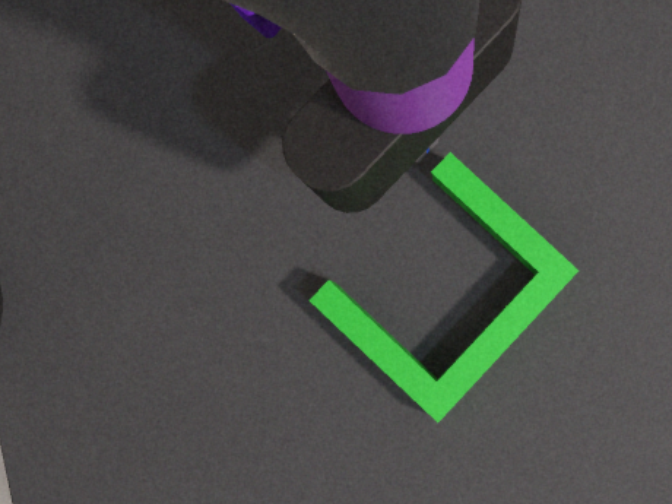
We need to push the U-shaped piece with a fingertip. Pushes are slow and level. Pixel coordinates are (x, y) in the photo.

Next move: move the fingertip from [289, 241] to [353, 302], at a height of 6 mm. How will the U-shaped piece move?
It slides, and turns counterclockwise by about 10° (seen from above).
